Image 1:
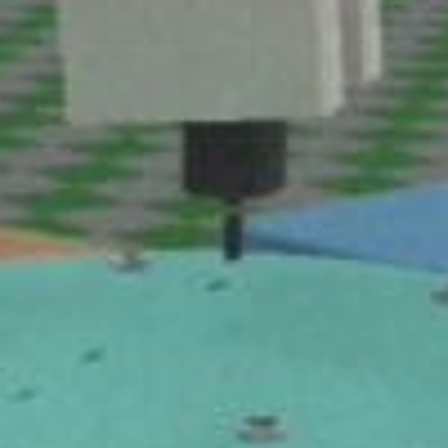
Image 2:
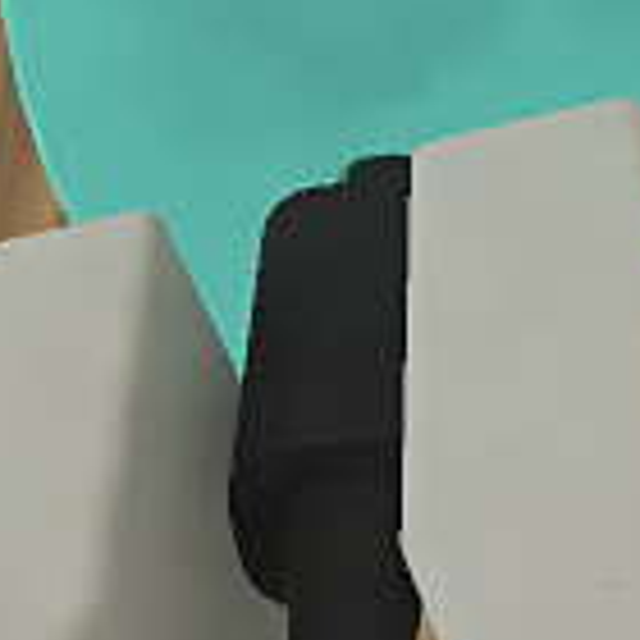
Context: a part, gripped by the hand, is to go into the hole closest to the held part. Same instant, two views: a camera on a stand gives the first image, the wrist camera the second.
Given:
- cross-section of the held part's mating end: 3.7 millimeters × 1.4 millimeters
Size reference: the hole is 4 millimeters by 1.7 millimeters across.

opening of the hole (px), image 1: [216, 285]
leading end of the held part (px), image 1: [232, 259]
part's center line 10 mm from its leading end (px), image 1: [234, 155]
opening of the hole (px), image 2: [383, 172]
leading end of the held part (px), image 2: [386, 172]
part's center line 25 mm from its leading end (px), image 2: [359, 541]
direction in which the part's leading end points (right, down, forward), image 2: [0.03, -0.57, 0.82]
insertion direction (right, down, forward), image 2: [0.03, -0.57, 0.82]
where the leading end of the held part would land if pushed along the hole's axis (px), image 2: [389, 137]
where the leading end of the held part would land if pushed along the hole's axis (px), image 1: [232, 288]

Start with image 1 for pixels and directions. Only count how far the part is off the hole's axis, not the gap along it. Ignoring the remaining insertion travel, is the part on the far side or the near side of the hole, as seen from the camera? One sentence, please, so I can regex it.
It is on the near side.

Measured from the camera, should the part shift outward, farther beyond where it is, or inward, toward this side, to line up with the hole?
Outward

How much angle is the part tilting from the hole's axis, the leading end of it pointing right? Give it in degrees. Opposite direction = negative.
0

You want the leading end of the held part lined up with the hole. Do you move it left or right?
left

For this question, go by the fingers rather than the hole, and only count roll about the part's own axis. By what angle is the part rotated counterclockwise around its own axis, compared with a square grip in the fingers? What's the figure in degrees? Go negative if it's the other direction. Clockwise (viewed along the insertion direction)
-8
